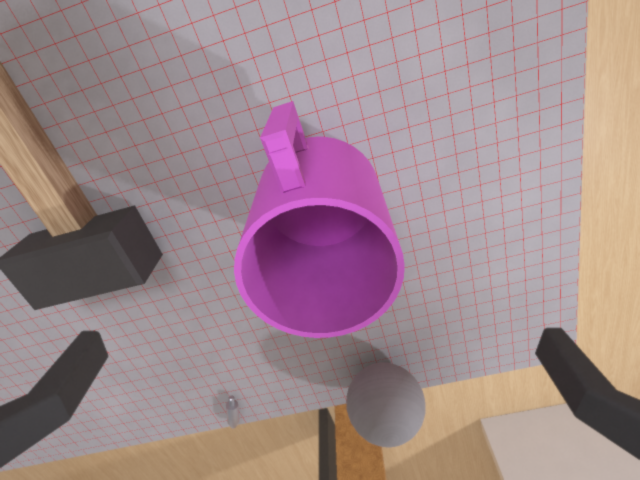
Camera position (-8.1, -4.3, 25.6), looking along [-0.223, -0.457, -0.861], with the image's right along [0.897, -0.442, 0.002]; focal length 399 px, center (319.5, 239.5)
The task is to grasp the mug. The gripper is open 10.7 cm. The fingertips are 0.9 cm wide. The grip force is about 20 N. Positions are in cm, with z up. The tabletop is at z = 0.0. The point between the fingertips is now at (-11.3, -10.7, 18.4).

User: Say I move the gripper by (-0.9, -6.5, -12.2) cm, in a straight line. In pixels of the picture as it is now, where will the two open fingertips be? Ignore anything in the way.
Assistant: (265, 269) and (446, 268)

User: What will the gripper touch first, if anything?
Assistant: The mug
